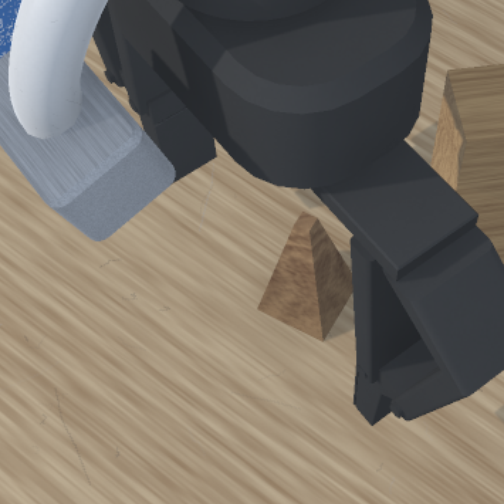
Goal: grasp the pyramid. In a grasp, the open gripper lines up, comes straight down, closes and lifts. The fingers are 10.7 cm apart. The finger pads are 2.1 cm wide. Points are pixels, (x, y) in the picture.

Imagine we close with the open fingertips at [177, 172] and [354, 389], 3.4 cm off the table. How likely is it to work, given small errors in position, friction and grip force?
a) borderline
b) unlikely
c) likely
b
